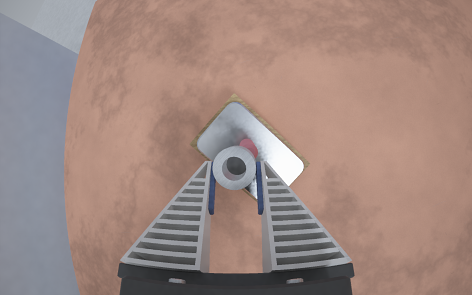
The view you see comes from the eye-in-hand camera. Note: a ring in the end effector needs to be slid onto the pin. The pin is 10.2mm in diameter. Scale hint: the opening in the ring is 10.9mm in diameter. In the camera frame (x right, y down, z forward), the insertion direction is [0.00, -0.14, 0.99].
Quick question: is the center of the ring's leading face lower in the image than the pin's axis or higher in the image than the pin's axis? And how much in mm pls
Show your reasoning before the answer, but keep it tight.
Leading end at (237, 164), pin at (249, 153)
Gap along the axis ≈ 12.3 mm
Pushed straight on, it lands at (236, 159)
Its miss has a component of 6.8 px toward the bottom of the picture
Scale that way ≈ 1.75 px/mm
Offset = 6.8 / 1.75 = 3.9 mm
Answer: lower, 3.9 mm
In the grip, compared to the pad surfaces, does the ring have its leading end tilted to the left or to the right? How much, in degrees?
right, 5°
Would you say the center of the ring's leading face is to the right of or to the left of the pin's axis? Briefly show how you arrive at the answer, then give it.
Leading end at (237, 164), pin at (249, 153)
Gap along the axis ≈ 12.3 mm
Pushed straight on, it lands at (236, 159)
Its miss has a component of 12.4 px to the left
Scale that way ≈ 1.78 px/mm
Offset = 12.4 / 1.78 = 7.0 mm
Answer: left
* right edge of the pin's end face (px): (254, 153)
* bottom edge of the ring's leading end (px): (236, 183)
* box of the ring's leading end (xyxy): [218, 145, 255, 183]
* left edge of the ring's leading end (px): (218, 164)
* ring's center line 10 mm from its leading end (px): (235, 167)
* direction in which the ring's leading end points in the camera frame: [0.09, -0.05, 0.99]
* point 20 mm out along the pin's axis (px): (251, 160)
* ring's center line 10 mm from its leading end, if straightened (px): (237, 169)
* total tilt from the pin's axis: 7°
